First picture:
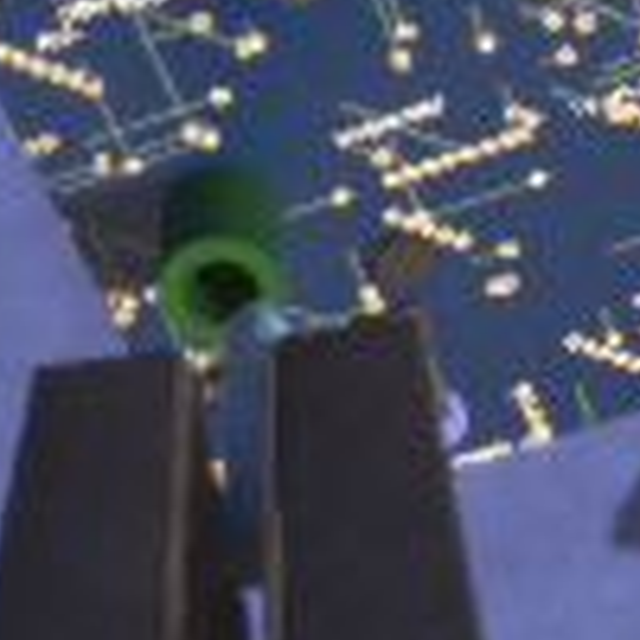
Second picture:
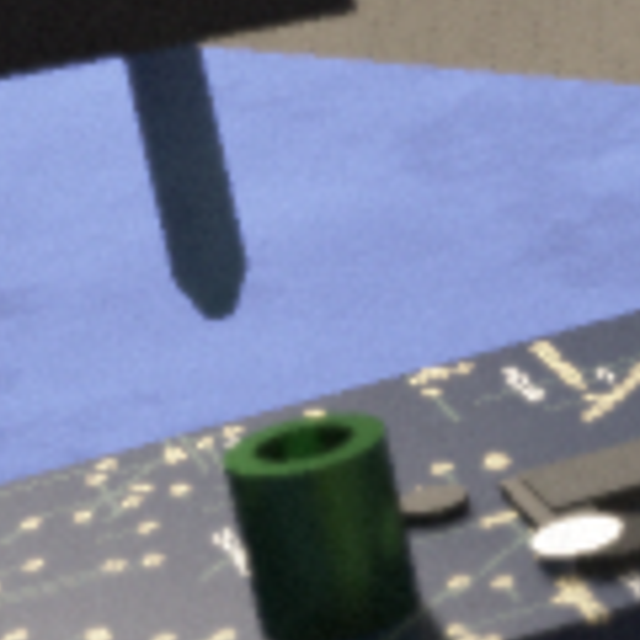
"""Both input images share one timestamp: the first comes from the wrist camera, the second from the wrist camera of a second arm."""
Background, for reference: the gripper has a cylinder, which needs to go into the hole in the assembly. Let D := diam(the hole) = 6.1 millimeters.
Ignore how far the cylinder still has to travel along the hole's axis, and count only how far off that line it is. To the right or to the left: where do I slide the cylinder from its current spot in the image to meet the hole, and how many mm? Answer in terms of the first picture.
To the left, 2.6 mm
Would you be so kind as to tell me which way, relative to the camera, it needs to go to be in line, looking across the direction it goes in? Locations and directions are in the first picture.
Away from the camera
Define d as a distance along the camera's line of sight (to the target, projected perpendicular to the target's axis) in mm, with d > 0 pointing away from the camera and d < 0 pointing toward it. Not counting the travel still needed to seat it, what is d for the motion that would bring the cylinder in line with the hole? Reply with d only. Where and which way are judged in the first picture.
3.9
